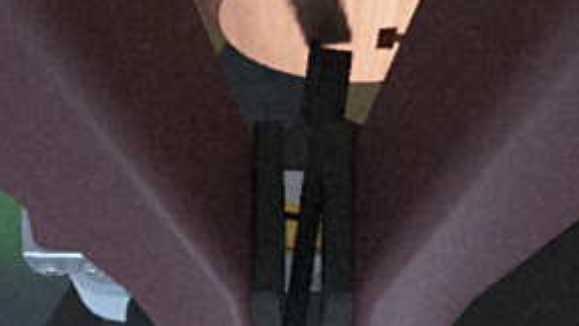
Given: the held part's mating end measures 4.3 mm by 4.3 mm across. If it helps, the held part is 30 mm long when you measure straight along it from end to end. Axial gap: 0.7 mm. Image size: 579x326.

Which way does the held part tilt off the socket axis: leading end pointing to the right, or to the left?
right

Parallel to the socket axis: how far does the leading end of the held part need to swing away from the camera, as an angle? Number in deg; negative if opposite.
-8

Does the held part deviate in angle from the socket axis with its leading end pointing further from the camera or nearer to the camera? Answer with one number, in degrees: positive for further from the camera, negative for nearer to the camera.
8

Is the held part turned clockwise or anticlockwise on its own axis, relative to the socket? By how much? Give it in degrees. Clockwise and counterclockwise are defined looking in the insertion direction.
0°

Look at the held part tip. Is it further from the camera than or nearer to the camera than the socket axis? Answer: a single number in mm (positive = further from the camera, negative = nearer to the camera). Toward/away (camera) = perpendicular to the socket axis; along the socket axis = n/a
1

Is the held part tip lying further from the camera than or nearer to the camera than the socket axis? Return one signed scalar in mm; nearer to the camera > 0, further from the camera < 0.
-1

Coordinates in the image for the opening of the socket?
[402, 38]

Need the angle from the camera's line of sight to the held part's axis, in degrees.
61°

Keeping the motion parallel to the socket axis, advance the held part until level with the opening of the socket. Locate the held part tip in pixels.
[331, 46]

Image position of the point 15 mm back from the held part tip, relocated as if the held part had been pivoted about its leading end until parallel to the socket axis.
[334, 204]

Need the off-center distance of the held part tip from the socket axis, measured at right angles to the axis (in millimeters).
7 mm
